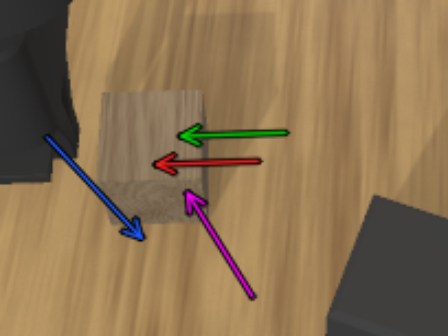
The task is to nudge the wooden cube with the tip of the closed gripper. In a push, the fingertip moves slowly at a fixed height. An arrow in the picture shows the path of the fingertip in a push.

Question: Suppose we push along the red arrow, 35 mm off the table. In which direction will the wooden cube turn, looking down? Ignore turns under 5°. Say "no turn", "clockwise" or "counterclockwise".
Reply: clockwise
